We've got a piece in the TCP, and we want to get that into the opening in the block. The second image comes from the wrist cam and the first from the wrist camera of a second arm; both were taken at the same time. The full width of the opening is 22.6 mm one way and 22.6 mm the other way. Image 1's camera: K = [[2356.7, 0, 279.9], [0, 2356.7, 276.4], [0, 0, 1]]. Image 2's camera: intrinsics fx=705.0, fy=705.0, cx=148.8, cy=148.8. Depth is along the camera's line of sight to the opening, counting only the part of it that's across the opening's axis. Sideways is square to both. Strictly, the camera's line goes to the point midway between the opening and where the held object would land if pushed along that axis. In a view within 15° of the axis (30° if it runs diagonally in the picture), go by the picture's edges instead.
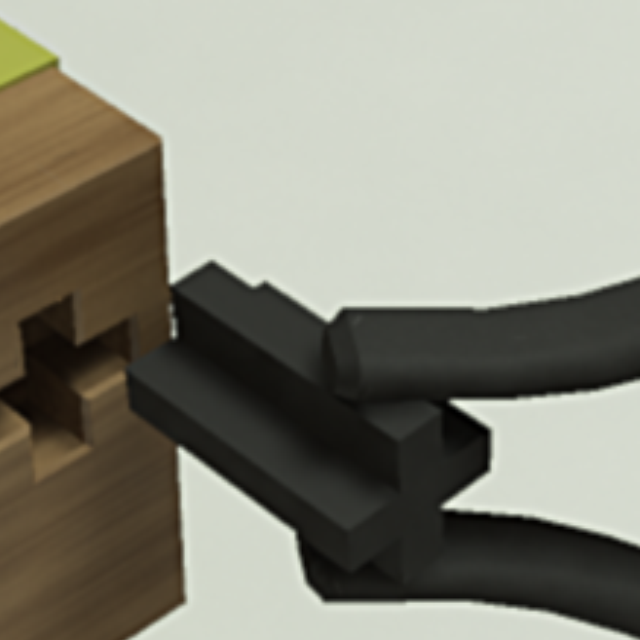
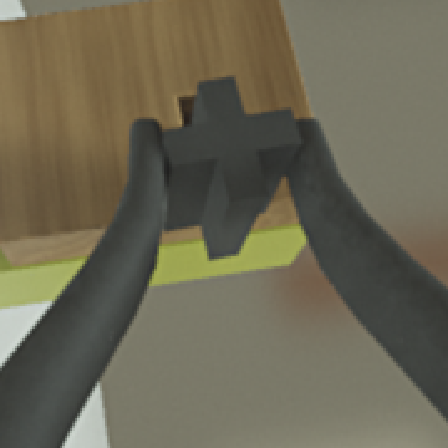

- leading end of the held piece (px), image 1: (198, 344)
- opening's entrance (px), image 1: (56, 387)
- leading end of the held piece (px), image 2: (211, 208)
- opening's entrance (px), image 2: (201, 137)
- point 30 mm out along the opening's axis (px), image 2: (212, 70)
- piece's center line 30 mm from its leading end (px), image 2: (227, 152)
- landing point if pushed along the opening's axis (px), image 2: (209, 214)
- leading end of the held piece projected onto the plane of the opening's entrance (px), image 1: (178, 330)

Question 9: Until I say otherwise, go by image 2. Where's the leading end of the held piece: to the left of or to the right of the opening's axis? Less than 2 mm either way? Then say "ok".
right

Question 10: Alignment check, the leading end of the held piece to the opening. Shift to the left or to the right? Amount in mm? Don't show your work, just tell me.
left, 5 mm

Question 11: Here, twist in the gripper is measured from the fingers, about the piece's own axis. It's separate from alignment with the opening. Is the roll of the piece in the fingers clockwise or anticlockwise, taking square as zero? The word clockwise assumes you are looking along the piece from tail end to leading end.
anticlockwise

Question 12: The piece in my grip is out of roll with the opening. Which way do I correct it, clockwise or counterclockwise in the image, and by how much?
Clockwise, by 3°.

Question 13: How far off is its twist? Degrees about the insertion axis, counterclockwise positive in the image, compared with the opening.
+3

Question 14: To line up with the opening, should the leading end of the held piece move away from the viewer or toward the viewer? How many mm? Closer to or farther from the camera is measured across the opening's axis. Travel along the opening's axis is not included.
away, 17 mm

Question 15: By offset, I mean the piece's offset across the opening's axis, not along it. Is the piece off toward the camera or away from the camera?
toward the camera

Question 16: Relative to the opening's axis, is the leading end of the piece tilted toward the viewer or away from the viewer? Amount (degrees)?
0°

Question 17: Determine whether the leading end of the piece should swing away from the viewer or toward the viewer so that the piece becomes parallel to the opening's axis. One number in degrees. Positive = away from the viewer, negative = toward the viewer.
0

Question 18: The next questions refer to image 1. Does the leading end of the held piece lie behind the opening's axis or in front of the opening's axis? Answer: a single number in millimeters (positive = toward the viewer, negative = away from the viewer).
-12

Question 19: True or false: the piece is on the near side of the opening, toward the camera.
False
